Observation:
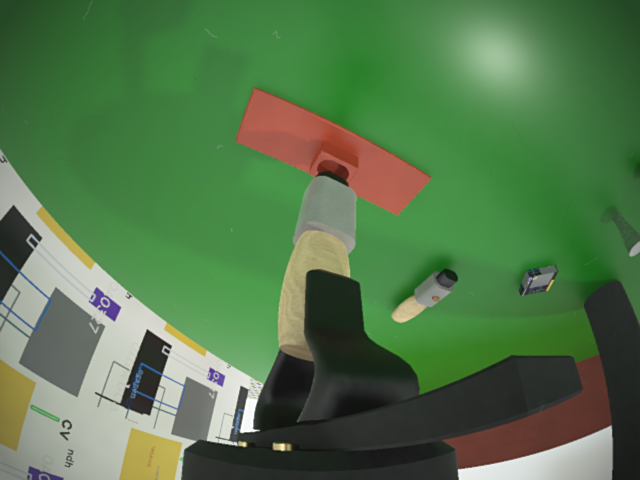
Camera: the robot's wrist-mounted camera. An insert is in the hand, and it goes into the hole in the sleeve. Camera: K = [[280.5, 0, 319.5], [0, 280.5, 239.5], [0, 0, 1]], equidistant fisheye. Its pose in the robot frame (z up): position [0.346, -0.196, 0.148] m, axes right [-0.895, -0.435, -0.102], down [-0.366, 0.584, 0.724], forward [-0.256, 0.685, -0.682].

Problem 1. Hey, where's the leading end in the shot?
[331, 183]
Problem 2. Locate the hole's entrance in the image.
[333, 171]
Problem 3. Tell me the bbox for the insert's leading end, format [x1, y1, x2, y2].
[315, 171, 348, 194]
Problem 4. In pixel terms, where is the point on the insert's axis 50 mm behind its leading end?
[320, 265]
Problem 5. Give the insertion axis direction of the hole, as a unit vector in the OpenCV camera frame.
[0.10, -0.72, 0.68]
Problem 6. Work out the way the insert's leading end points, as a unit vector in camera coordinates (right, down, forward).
[0.11, -0.72, 0.68]
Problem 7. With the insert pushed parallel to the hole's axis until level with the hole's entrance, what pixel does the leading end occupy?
[334, 162]
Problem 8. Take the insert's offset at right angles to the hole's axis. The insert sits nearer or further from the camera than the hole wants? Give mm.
Nearer, 6.0 mm.
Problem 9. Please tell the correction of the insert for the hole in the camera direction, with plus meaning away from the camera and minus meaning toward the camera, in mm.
+6.0 mm
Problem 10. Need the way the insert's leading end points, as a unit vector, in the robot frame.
[0.00, 0.00, -1.00]
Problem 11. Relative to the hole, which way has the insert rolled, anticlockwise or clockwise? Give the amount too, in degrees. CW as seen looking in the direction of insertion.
Clockwise, 1°
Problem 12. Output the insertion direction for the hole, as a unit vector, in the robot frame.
[0.00, 0.00, -1.00]
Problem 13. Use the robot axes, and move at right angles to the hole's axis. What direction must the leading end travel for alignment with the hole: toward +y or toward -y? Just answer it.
+y
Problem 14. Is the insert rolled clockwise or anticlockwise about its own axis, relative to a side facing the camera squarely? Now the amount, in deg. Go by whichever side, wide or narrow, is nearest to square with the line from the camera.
Clockwise, 22°
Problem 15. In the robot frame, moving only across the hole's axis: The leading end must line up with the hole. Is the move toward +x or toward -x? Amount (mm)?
-x, 2.2 mm
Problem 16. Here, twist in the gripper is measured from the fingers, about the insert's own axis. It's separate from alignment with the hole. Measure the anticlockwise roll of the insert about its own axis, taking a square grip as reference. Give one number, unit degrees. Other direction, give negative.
-1
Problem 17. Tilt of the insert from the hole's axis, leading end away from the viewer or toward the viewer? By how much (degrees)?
0°
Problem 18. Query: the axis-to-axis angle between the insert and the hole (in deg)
0°
